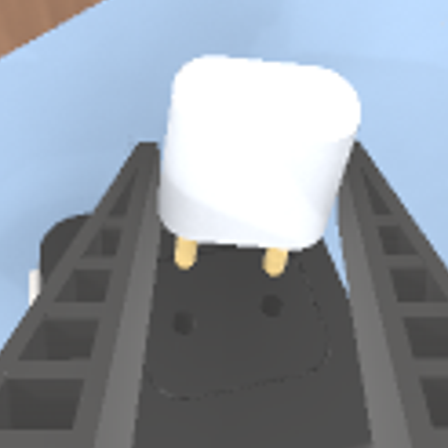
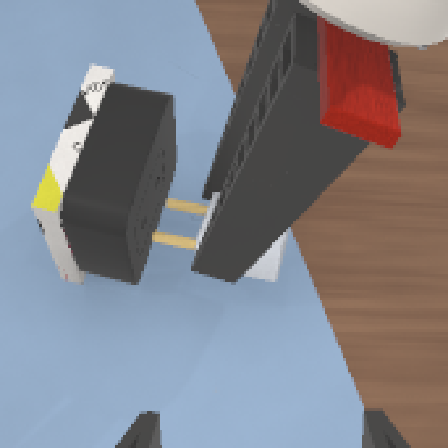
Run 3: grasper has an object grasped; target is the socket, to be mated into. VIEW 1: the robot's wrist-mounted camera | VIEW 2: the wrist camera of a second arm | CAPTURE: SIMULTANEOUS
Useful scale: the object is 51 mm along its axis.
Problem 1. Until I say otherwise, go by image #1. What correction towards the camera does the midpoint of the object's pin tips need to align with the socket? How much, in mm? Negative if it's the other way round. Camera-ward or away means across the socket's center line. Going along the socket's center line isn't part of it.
+8.7
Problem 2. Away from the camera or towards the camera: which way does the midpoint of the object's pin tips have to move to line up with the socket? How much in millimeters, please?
towards, 8.7 mm
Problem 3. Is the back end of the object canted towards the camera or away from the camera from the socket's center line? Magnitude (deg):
towards, 4°
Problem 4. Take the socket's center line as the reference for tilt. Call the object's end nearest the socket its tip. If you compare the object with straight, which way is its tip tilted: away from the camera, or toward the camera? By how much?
Away from the camera, 4 degrees
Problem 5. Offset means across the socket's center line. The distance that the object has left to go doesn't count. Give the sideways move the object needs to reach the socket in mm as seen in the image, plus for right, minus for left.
+1.9 mm
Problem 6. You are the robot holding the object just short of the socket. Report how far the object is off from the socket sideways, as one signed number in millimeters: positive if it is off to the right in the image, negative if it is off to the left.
-1.9 mm
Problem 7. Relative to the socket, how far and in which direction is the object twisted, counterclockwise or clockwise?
It's twisted 16° clockwise.
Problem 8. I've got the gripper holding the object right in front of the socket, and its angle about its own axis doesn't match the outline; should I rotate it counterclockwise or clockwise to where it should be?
Rotate it 16° counterclockwise.
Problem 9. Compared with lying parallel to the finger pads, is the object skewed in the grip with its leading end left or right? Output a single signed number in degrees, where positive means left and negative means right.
+9
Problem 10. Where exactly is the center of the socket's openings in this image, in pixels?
(228, 313)
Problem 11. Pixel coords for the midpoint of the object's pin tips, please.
(228, 263)
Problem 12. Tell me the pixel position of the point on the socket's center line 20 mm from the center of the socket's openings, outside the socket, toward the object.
(241, 249)
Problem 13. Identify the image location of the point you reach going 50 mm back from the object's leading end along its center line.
(267, 99)
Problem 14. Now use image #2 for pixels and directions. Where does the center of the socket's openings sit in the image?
(150, 202)
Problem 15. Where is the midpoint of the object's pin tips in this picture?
(160, 219)
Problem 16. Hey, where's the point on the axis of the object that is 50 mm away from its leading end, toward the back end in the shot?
(281, 243)
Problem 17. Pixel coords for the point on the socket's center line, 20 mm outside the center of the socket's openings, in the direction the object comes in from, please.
(199, 213)
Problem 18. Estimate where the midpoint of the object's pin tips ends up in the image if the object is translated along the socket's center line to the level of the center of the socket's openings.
(150, 216)
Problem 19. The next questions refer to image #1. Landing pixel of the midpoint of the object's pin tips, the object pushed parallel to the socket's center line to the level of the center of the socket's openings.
(226, 275)
